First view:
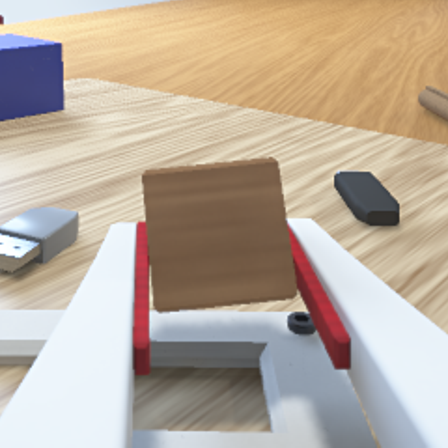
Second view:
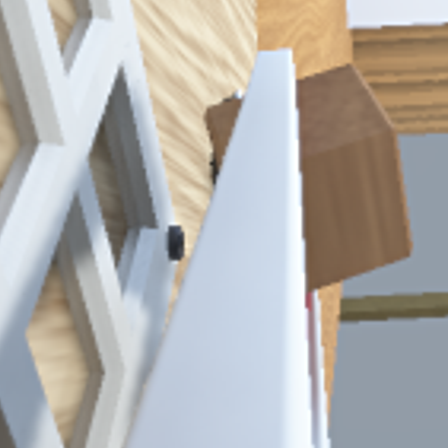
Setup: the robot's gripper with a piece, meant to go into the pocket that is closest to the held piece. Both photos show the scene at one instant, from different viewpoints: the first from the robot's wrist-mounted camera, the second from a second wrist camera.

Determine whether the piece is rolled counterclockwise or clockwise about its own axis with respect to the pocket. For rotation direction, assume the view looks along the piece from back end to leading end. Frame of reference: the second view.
counterclockwise

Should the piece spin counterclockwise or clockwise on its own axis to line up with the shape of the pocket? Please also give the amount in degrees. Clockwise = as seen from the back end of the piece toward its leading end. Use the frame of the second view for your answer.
3° clockwise

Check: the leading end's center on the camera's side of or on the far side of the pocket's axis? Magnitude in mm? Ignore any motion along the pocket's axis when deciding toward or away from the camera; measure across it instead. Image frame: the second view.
6.5 mm to the far side

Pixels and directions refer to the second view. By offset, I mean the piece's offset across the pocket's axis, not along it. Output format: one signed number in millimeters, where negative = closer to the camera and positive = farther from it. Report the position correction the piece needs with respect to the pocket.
-6.5

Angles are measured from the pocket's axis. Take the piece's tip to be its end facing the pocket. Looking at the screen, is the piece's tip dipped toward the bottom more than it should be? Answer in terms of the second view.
Yes

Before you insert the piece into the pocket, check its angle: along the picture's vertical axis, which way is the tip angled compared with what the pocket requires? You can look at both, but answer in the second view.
Down

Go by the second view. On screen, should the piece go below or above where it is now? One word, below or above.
above

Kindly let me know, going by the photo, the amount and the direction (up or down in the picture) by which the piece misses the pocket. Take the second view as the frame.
Down, 2.4 mm

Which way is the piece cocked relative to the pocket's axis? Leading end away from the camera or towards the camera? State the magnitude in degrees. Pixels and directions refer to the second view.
11° towards

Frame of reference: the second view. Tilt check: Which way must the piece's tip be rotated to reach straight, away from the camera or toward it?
The tip must be rotated 11° away from the camera.
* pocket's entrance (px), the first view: [191, 381]
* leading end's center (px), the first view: [221, 296]
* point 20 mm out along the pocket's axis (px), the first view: [188, 272]
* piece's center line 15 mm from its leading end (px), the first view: [211, 210]
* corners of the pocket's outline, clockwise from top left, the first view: [122, 346], [259, 348], [273, 423], [110, 420]
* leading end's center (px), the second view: [233, 209]
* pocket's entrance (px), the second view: [127, 197]
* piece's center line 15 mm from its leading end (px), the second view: [331, 176]
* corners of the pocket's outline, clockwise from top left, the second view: [121, 78], [154, 226], [132, 317], [93, 161]
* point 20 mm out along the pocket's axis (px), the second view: [272, 190]
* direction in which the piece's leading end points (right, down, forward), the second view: [-0.93, 0.30, -0.21]
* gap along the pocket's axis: 13.5 mm
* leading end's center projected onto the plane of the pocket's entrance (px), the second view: [139, 214]
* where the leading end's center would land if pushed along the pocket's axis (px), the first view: [223, 368]
